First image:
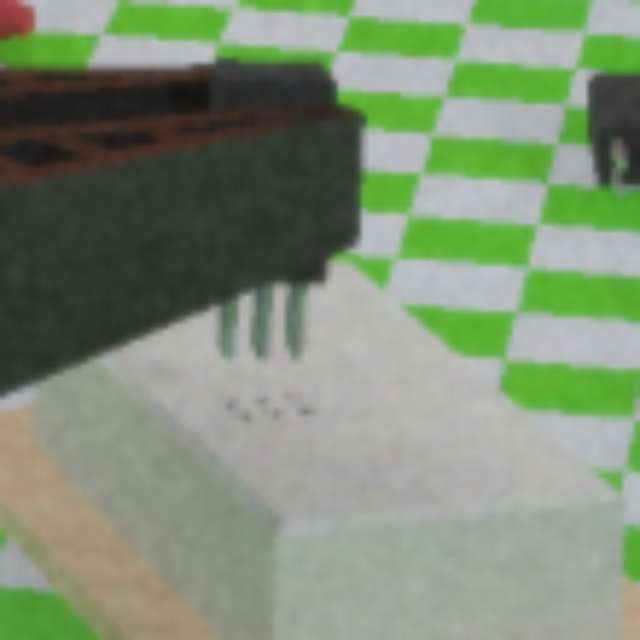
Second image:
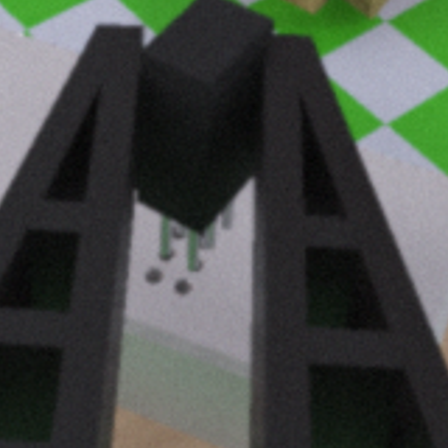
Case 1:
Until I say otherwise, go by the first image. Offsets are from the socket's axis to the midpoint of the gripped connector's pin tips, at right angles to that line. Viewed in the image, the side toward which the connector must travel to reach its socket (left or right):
Right

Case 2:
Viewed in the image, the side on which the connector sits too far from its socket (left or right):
Left

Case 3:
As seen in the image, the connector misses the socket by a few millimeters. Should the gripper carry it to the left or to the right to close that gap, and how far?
To the right, 1 mm

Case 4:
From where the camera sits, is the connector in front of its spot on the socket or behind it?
in front

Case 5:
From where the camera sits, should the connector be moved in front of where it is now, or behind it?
behind

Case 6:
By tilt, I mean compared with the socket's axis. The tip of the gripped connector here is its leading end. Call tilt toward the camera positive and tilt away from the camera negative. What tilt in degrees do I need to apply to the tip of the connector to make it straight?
-3°

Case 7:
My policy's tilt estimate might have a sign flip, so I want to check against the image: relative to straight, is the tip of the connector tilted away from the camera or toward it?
The tip is tilted toward the camera.
